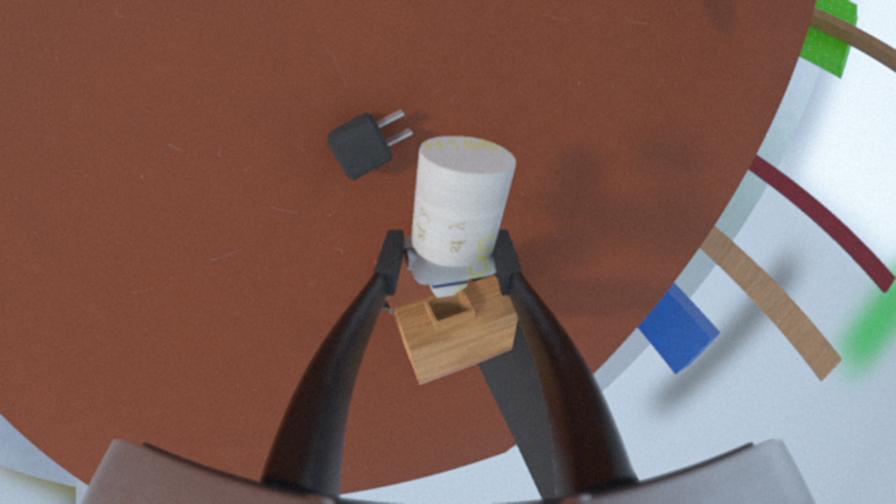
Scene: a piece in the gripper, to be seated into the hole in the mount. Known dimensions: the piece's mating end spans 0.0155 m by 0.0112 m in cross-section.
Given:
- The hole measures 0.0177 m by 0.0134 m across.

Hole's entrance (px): [449, 305]
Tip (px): [443, 292]
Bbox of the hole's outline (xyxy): [427, 290, 471, 321]
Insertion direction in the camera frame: [0.05, 0.73, 0.68]
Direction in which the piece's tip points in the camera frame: [-0.13, 0.76, 0.64]
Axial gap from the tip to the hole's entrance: 16.9 mm
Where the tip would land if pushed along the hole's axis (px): [445, 314]
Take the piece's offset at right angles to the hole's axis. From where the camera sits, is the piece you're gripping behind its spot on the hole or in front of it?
In front
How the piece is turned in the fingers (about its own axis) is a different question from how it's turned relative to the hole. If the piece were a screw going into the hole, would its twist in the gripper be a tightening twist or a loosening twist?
It would be a loosening twist of 19 degrees.
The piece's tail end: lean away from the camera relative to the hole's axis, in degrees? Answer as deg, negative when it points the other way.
+2
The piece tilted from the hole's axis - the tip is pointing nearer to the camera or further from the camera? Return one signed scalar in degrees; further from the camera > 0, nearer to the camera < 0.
-2
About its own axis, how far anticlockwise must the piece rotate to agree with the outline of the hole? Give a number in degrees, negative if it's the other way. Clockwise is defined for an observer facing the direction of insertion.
+3
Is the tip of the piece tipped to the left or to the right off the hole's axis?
Left
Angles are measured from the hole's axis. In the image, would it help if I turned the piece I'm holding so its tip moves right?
Yes
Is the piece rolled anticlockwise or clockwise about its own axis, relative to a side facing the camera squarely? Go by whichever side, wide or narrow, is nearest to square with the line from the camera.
Anticlockwise
